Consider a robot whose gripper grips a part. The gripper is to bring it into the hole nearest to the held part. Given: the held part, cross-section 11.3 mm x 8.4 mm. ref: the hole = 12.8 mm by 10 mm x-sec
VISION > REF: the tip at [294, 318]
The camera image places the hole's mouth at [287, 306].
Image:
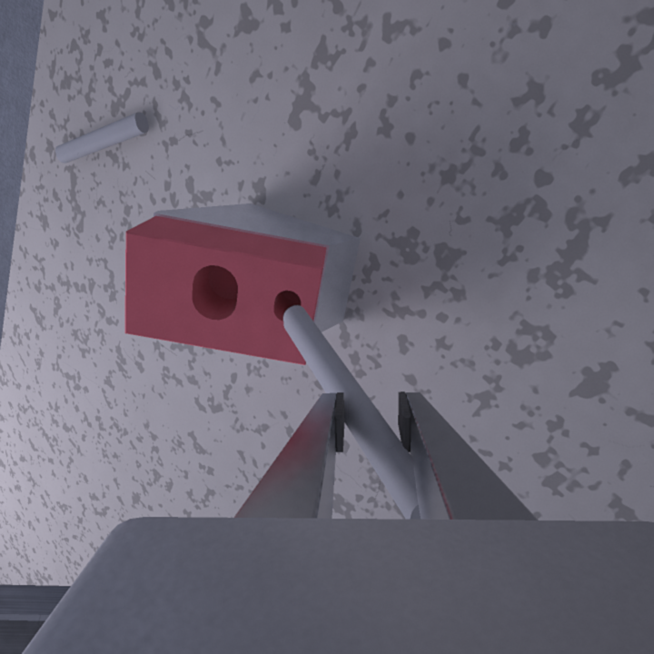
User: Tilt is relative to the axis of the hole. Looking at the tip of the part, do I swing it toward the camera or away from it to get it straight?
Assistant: Away
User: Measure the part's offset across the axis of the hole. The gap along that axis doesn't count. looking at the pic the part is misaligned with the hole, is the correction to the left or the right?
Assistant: to the left
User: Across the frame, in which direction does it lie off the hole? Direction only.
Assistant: right
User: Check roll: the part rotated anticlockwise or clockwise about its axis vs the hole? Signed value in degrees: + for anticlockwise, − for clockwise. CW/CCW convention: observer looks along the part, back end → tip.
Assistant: 12.6
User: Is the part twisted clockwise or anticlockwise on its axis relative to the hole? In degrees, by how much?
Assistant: 12.6° anticlockwise
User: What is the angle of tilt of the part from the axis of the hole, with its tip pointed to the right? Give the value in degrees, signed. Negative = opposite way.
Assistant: -29.1
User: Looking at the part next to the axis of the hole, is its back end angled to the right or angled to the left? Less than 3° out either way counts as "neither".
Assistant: Right
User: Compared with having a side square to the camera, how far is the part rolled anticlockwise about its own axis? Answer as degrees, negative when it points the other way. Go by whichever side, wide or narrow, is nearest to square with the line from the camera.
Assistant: -25.2
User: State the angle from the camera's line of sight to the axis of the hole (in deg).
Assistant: 22.2
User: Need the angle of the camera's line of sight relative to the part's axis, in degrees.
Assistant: 40.1
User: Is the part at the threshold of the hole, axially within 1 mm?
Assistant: No
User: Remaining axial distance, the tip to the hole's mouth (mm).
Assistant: 11 mm
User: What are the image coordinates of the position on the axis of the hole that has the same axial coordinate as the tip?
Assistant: [283, 317]
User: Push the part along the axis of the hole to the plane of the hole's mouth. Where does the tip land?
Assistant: [297, 307]
